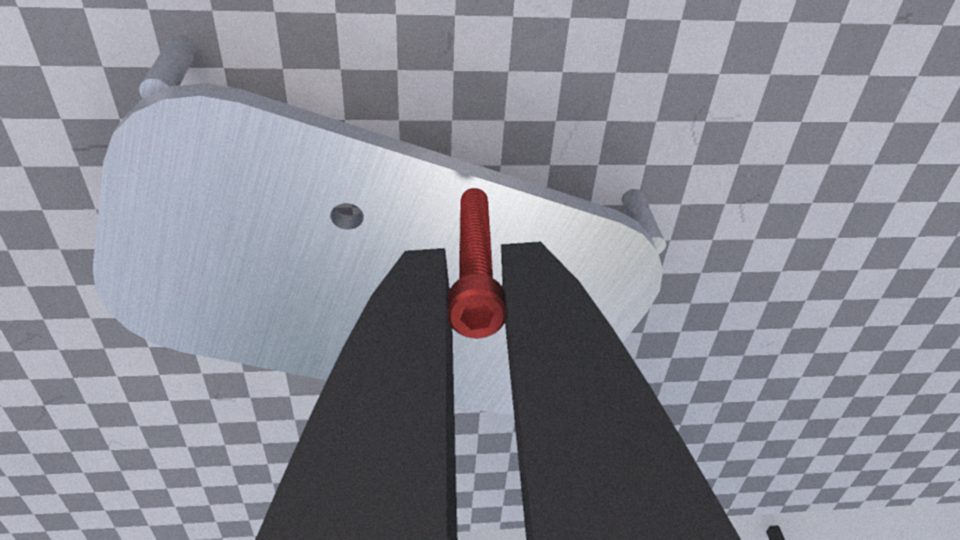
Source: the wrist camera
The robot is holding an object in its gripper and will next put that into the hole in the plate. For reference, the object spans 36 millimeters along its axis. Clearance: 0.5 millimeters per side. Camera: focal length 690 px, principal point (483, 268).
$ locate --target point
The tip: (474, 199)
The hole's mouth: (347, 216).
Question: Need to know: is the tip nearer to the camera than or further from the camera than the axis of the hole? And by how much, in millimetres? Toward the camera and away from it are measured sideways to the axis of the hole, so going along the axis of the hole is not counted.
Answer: 7.1 mm nearer
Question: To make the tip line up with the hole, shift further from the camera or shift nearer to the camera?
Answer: Further
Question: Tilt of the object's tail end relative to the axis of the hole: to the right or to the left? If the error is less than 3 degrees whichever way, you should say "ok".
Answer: Left
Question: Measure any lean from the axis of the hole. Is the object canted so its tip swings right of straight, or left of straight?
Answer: Right
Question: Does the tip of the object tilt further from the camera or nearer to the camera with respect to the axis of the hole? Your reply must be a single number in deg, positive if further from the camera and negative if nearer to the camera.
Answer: 10
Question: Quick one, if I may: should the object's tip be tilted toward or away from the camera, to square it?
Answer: Toward
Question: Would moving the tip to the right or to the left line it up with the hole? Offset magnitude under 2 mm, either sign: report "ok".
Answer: Left
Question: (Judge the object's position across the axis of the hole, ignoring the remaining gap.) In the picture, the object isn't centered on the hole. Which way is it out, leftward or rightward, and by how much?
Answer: Rightward, 22.4 mm
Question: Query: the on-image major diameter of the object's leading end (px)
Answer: 28
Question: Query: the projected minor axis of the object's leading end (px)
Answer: 25
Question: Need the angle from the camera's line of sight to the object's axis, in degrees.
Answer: 25
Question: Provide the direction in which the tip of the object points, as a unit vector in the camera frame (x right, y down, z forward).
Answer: [-0.02, -0.51, 0.86]
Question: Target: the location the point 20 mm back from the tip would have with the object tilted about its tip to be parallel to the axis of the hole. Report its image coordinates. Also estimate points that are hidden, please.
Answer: (485, 276)
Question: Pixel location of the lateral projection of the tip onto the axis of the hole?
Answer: (345, 233)
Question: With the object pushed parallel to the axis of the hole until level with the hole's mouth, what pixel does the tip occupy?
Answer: (472, 183)
